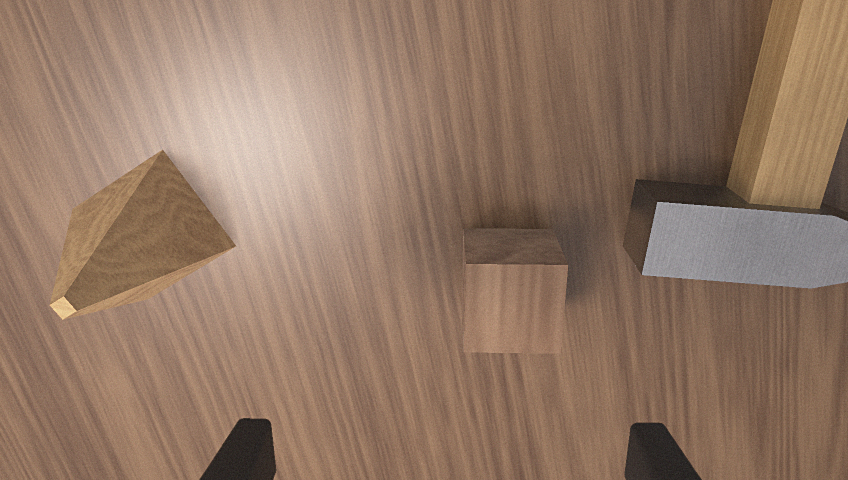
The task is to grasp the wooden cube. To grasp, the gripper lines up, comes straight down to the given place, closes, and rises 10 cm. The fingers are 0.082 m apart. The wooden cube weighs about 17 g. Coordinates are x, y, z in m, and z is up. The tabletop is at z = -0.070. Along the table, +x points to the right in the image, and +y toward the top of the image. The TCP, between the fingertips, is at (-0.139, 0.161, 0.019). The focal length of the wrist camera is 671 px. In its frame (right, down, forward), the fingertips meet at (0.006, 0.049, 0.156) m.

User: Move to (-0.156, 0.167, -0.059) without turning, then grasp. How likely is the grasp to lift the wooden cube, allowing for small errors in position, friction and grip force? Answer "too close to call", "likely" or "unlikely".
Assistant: unlikely

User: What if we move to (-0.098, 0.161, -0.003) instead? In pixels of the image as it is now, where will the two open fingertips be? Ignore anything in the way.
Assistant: (446, 395) and (763, 398)

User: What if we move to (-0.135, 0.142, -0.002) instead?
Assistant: (310, 456) and (613, 459)
